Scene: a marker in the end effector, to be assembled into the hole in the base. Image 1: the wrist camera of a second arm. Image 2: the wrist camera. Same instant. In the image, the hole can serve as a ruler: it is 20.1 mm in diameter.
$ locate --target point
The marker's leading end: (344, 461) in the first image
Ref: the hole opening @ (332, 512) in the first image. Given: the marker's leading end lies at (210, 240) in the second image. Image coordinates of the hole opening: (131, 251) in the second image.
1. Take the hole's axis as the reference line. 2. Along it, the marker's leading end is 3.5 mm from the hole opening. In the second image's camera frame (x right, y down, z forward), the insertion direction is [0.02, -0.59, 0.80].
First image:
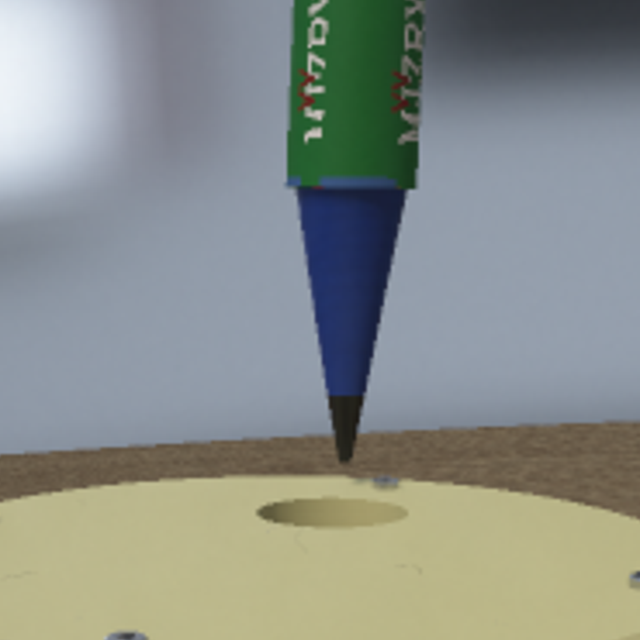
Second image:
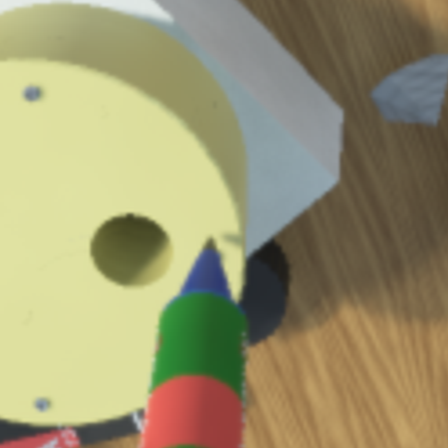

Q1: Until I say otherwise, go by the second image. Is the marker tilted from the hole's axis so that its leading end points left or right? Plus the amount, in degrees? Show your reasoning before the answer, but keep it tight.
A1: Leading end at (210, 240)
50 mm back along its center line: (200, 356)
If it were straight, that would be at (200, 356)
The difference has a component of 0.0 px left
At about 5.06 px/mm, that's 0.0 / 5.06 = 0.0 mm
Its tail end leans asin(0.0 / 50) = 0° that way
Final answer: 0°

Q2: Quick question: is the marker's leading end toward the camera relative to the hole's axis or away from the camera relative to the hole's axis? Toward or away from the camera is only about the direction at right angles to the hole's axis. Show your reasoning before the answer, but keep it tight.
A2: The second image: leading end at (210, 240), hole at (131, 251)
The first image: leading end at (344, 461), hole at (332, 512)
Let g be the gap along the axis, d the offset away from the second image's camera, and s the offset to the right in the second image
s ≈ 18.2 mm
In the second image it looks -6.5 mm out along the axis: 0.48 g + 0.88 d - 0.06 s = -6.5
In the first image it looks 7.3 mm out along the axis: 0.98 g - 0.09 d + 0.17 s = 7.3
Solving: g = 3.5 mm, d = -8.1 mm
Final answer: Toward
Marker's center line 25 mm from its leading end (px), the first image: (348, 287)
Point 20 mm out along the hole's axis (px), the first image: (334, 361)
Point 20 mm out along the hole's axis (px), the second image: (122, 292)
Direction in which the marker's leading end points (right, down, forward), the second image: [0.02, -0.59, 0.80]
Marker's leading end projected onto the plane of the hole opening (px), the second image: (211, 233)
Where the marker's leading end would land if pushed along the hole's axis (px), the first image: (344, 485)

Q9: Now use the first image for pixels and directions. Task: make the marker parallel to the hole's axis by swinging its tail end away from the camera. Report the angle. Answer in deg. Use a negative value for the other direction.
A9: 0

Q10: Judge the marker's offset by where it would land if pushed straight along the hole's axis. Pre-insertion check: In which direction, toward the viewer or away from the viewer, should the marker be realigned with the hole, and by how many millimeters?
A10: Toward the viewer, 19.8 mm
